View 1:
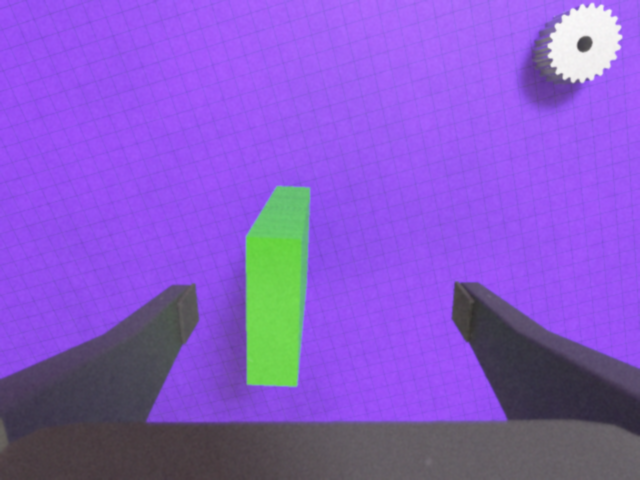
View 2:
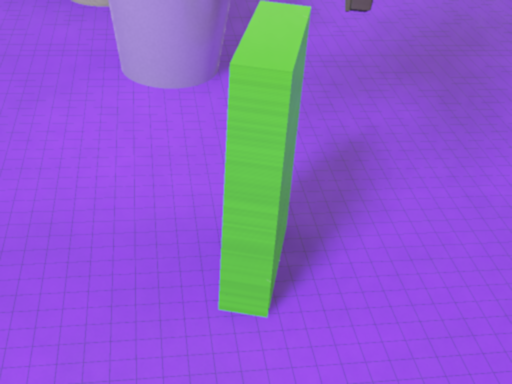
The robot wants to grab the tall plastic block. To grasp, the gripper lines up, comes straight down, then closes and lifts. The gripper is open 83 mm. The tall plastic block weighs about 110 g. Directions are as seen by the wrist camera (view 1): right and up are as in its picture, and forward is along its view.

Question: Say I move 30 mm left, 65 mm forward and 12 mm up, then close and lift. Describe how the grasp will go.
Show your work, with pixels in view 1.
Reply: Open fingertips: (175, 257) and (347, 255)
Their height above the table: 56 mm
Way in: clear.
The fingers overlap it by 49 mm from their tips.
Width at the pads: 23 mm
Once gripped, the pads press on it head-on.
Weight: about 110 g
Center of mass: (285, 266), 6 mm horizontally from the middle of where it's gripped
The pads can hold that.
Answer: It's held firmly, and lifts cleanly.

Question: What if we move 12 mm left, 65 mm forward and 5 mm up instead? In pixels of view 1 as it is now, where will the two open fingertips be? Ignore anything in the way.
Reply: (210, 271) and (384, 269)

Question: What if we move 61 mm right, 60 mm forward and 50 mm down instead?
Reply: (364, 390) and (542, 389)
